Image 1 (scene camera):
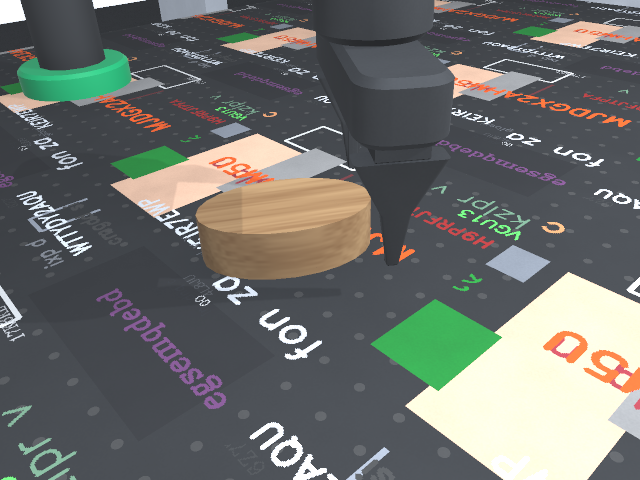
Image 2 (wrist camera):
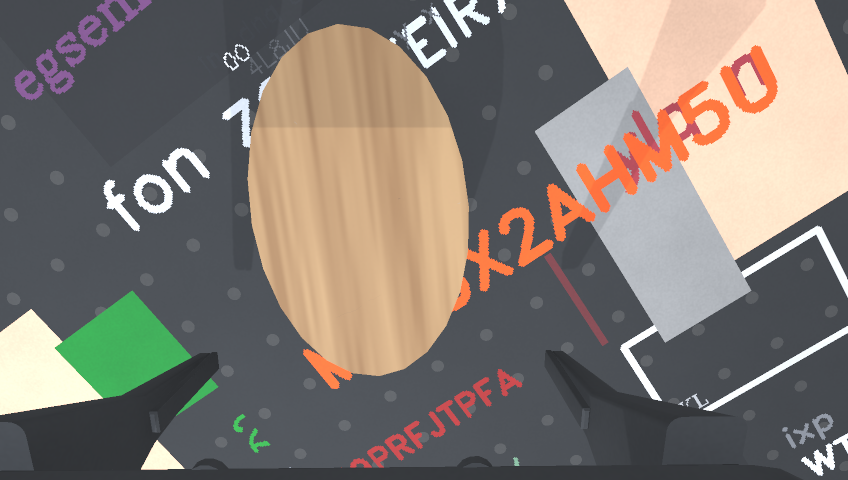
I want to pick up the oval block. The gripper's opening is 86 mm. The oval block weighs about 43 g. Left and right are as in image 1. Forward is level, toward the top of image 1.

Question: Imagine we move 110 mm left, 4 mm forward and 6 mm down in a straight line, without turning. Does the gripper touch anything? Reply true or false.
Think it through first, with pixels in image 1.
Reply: Path of the gripper's tip: [369, 208] to [141, 221]
Height above the table: 15 mm to 9 mm
Nothing is in the way.
Answer: false
